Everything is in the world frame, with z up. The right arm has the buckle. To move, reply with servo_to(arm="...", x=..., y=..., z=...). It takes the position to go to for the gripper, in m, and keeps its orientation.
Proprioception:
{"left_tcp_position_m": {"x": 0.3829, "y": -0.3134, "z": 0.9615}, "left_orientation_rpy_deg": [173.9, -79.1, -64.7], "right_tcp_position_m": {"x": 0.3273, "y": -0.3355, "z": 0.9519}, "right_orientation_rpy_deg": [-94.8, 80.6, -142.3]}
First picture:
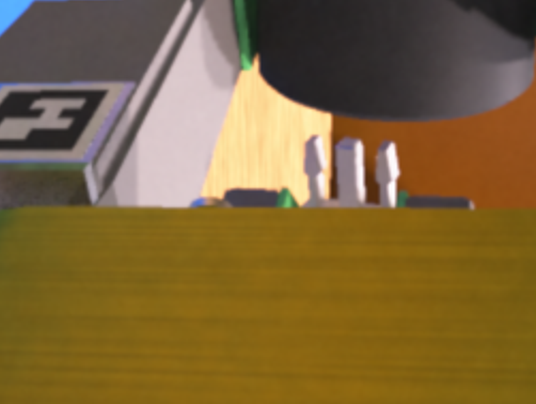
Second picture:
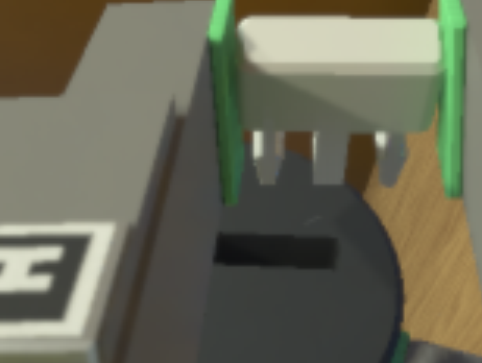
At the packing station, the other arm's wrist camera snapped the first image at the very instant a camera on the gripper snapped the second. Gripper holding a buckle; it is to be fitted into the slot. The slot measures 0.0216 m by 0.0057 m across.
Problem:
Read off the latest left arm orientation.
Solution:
[173.9, -79.1, -64.7]
